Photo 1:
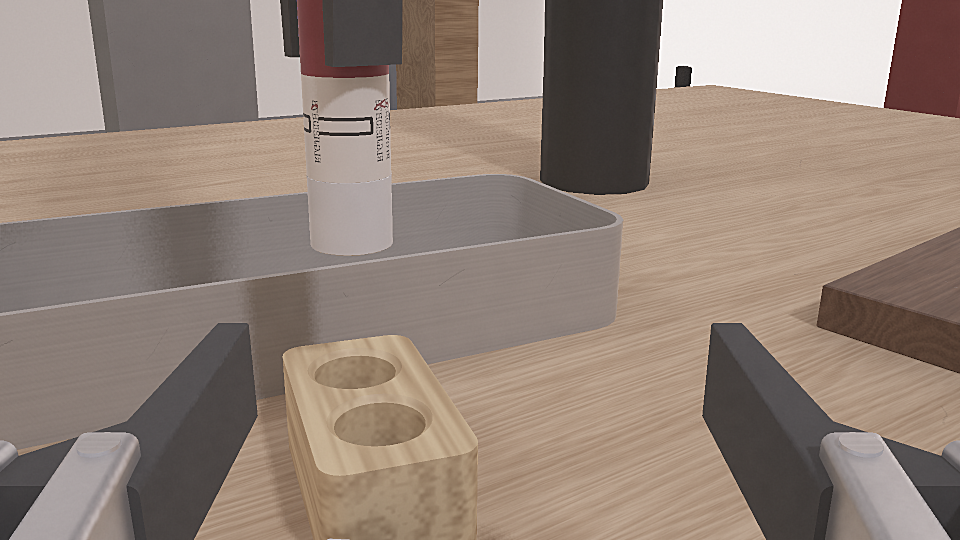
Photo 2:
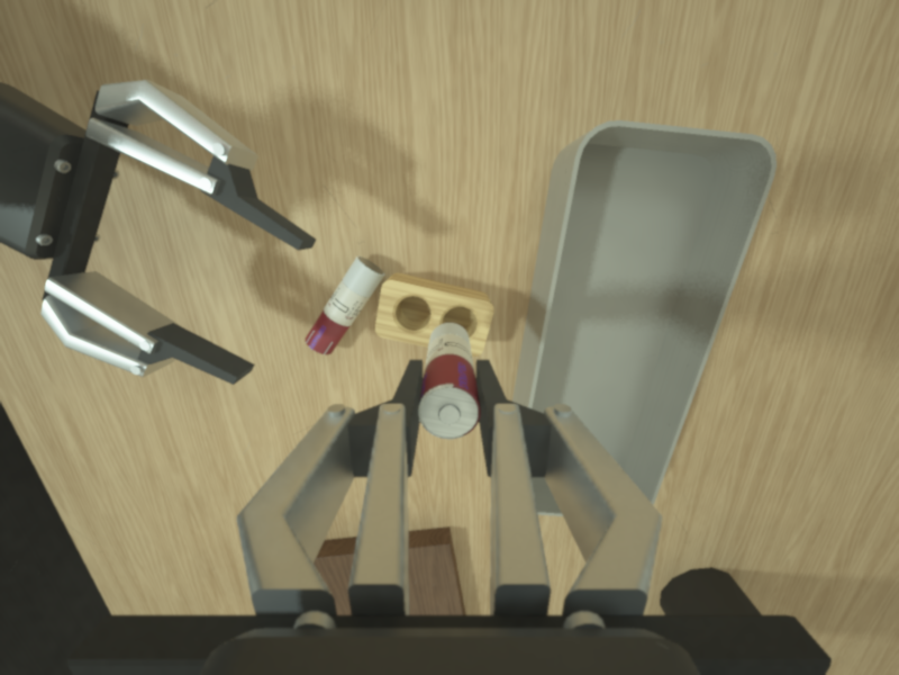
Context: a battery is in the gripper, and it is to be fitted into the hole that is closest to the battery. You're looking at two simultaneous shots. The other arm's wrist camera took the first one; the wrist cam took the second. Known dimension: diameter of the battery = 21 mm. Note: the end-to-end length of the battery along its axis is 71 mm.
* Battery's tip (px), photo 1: (352, 244)
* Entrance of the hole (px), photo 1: (355, 367)
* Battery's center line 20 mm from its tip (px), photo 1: (349, 167)
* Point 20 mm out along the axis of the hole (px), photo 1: (352, 301)
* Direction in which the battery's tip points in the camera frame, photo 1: [-0.01, 0.94, 0.33]
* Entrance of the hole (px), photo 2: (459, 324)
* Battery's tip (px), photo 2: (449, 341)
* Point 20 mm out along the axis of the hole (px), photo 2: (460, 334)
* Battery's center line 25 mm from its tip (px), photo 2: (449, 360)
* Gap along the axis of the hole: 39 mm
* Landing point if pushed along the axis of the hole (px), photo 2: (449, 321)
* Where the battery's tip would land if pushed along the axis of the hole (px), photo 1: (357, 378)

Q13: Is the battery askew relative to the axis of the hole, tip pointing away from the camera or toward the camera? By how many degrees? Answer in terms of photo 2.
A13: 0°

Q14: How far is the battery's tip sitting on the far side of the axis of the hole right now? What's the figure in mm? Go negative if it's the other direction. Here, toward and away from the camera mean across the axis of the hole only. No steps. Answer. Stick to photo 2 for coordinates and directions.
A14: -3

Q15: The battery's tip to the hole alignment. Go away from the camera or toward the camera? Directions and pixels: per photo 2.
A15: Away

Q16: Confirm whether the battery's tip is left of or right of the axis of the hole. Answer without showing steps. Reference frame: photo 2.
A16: Left

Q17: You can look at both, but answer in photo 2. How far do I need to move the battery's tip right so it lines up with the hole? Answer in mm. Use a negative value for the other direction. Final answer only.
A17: 6
